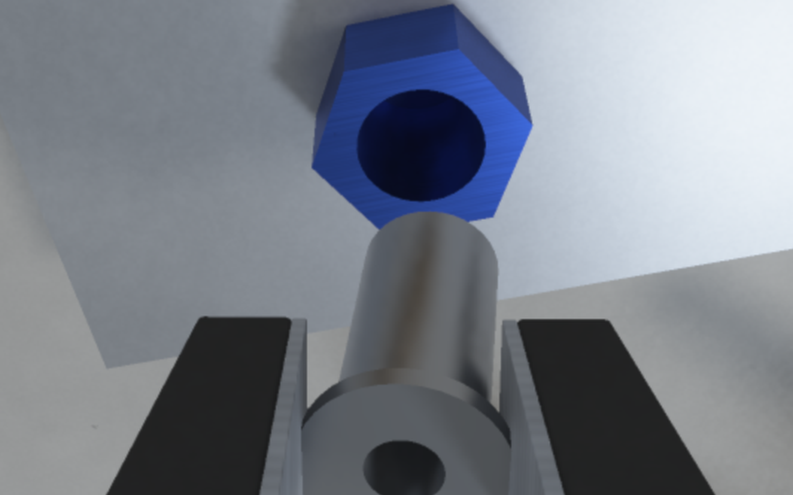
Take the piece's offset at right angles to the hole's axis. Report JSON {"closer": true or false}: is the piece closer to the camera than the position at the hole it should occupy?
{"closer": true}
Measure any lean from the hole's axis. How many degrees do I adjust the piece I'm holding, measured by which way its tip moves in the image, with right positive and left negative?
-6°
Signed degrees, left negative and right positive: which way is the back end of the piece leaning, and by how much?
-6°
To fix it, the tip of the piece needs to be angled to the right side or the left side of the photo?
It needs to be angled to the left side.
